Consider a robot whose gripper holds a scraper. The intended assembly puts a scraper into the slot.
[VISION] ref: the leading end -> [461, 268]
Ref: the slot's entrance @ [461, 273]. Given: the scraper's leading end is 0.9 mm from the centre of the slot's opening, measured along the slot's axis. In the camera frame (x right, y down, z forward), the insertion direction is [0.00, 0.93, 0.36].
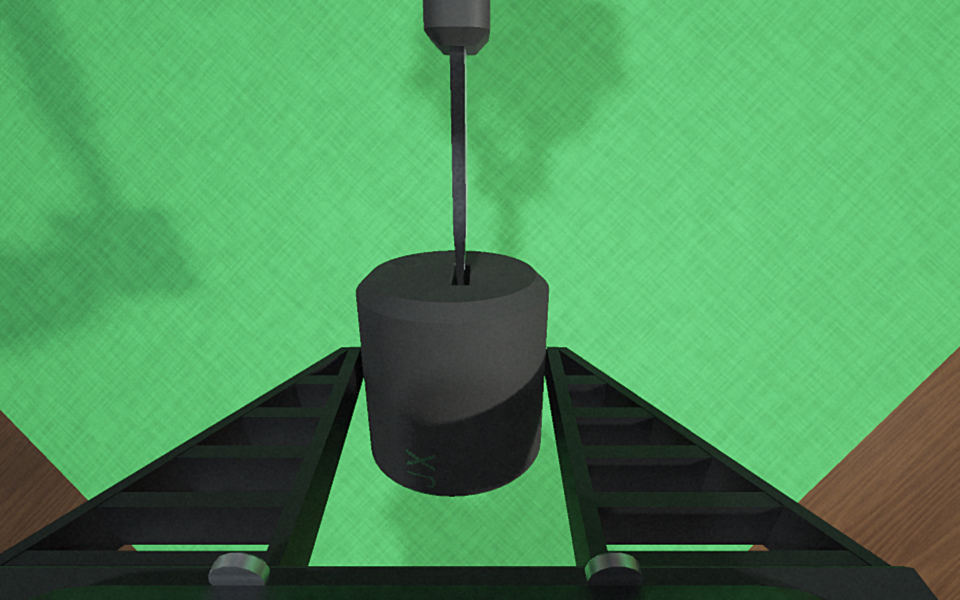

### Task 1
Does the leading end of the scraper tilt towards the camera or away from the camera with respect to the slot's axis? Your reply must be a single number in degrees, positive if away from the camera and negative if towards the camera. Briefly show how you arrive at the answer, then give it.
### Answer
If it were straight, the scraper would be seen about 73° from end-on
It's seen about 73° from end-on
Its back end leans 73 - 73 = 0°
Answer: 0

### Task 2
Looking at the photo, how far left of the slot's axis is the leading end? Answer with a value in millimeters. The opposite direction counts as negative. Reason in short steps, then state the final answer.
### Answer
Leading end at [461, 268], slot at [461, 273]
Gap along the axis ≈ 0.9 mm
Pushed straight in, it lands at [461, 273]
Its miss has a component of 0.2 px left
Scale that way ≈ 5.58 px/mm
Offset = 0.2 / 5.58 = 0.0 mm
Answer: 0.0

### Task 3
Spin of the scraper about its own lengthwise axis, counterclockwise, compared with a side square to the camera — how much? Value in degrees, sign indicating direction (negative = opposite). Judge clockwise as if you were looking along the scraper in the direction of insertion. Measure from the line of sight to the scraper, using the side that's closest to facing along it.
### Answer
-2

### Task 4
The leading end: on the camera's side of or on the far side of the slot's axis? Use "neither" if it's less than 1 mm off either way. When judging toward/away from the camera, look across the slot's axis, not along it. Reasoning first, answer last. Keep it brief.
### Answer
Leading end at [461, 268], slot at [461, 273]
Gap along the axis ≈ 0.9 mm
Pushed straight in, it lands at [461, 273]
Its miss has a component of 0.0 px away from the camera
Scale that way ≈ 1.73 px/mm
Offset = 0.0 / 1.73 = 0.0 mm
Answer: neither

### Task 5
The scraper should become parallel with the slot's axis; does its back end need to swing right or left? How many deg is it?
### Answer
0°
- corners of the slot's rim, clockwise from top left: [454, 263], [470, 263], [469, 284], [451, 284]
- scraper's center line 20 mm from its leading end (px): [459, 151]
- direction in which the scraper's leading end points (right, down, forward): [0.00, 0.93, 0.36]
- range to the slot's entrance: 8.6 cm
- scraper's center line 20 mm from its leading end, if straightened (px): [459, 151]
